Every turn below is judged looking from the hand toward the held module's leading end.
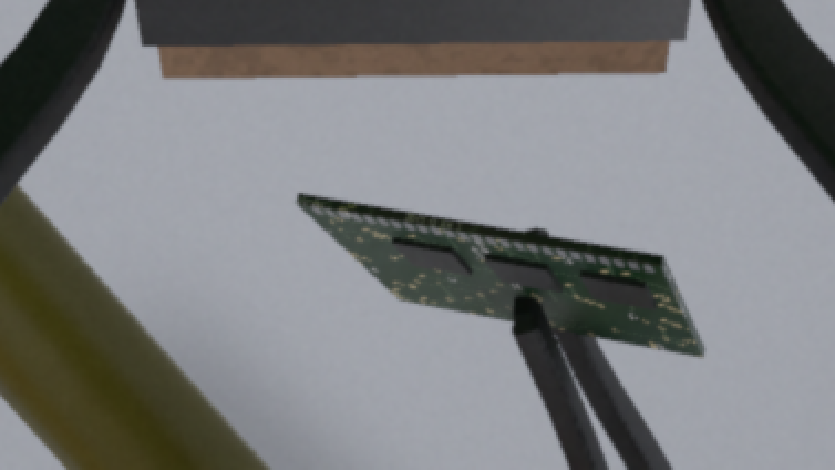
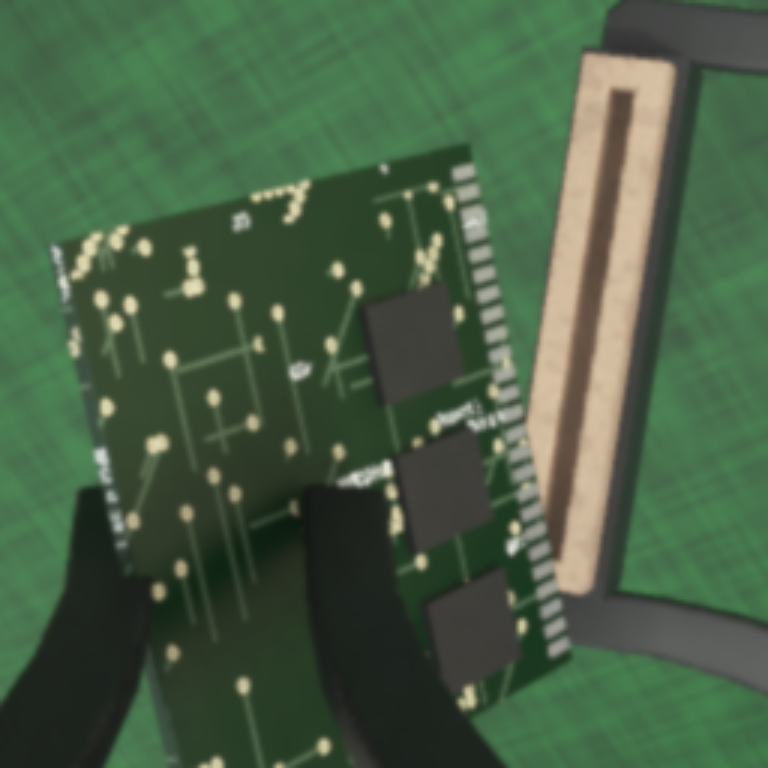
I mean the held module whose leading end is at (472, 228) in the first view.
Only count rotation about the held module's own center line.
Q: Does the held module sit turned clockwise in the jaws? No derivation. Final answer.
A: no
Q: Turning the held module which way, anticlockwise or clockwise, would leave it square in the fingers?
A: clockwise
